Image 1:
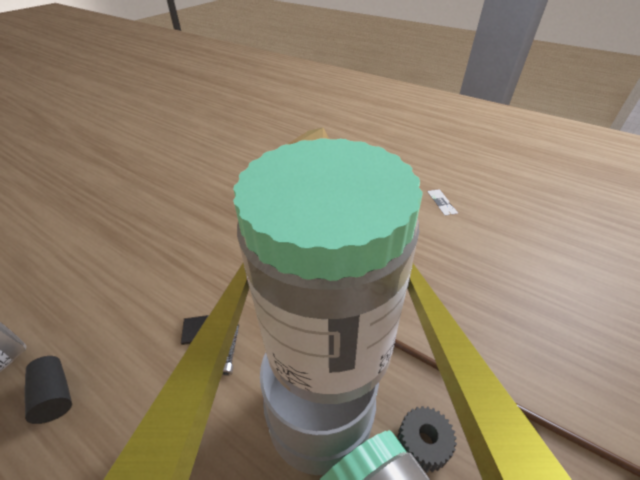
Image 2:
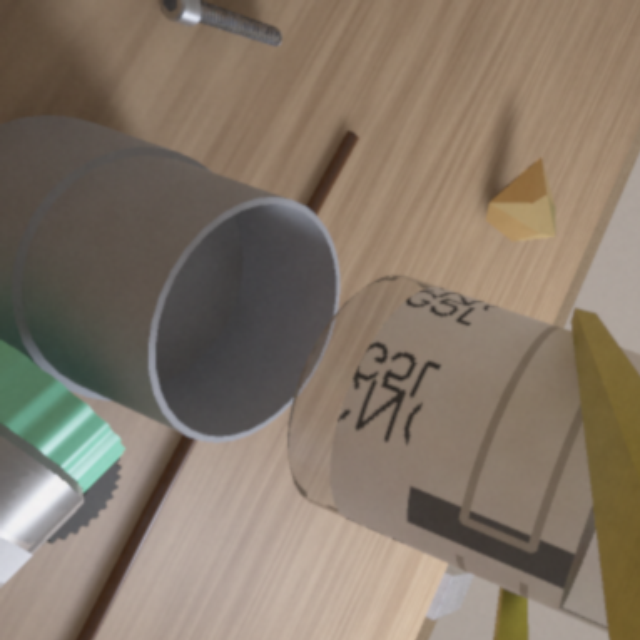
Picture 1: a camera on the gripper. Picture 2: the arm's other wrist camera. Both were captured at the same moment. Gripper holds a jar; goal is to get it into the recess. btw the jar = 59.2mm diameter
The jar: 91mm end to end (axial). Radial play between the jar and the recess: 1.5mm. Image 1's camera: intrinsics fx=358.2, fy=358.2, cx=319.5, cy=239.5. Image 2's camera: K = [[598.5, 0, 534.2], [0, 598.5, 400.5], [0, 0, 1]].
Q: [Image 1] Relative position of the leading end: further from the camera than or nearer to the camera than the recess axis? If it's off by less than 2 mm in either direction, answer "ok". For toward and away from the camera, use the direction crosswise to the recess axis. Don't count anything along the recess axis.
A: Nearer

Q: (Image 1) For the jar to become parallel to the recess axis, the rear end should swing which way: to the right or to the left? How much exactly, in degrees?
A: Right, 1.2 deg

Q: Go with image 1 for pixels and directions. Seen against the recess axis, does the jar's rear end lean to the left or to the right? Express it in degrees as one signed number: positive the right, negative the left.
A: -1.2

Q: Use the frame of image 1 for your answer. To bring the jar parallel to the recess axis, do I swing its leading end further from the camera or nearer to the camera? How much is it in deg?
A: Further, 0.4 deg

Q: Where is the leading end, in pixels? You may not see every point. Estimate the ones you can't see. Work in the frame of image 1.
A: (328, 342)

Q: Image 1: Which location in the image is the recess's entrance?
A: (319, 370)

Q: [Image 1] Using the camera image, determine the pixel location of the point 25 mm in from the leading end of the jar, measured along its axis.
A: (328, 312)

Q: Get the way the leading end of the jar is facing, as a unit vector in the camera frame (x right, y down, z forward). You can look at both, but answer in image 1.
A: [0.02, 0.72, 0.69]

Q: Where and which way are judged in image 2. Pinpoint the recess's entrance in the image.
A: (261, 325)

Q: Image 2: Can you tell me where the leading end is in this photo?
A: (364, 389)

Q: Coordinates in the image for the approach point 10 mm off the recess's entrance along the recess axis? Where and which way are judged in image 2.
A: (293, 338)

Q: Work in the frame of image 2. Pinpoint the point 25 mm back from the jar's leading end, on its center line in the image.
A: (454, 424)

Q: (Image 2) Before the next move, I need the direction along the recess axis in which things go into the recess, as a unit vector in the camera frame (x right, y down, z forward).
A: [-0.91, -0.36, 0.20]

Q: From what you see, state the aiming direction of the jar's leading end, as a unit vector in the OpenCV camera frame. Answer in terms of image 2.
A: [-0.92, -0.34, 0.20]

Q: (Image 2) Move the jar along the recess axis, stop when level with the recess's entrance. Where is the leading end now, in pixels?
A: (252, 343)

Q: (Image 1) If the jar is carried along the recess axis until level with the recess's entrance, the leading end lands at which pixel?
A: (327, 374)

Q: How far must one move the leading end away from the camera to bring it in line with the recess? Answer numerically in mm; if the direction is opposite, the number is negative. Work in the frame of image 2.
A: 0.2

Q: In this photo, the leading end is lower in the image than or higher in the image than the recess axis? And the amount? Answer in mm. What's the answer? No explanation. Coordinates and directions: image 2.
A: Lower, 5.2 mm

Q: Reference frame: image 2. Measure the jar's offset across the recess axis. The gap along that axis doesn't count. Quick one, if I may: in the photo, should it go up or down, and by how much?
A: Up, 5.2 mm
